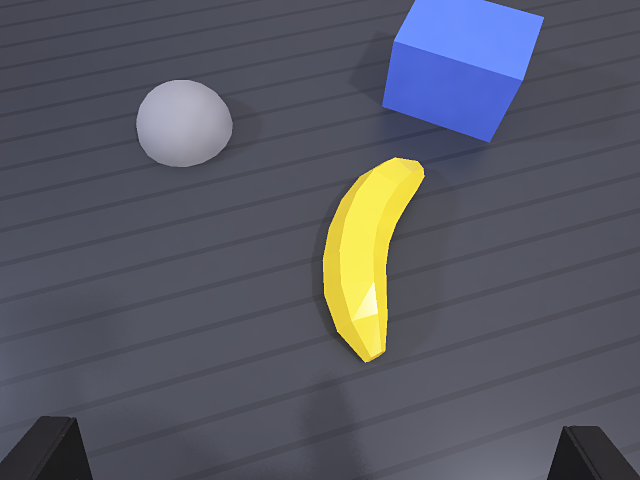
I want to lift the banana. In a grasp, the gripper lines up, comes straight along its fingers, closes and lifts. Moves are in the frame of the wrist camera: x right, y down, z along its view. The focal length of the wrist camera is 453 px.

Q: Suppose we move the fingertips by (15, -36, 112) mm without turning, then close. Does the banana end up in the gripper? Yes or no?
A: Yes

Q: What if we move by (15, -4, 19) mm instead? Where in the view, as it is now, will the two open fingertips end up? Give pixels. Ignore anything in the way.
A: (184, 406) and (570, 413)

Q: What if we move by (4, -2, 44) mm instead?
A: (174, 384) and (492, 390)

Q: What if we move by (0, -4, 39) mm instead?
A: (154, 382) and (483, 388)

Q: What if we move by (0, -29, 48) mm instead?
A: (165, 296) and (473, 301)

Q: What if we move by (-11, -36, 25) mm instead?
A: (93, 281) and (462, 287)

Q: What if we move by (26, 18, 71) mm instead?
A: (257, 415) and (523, 420)
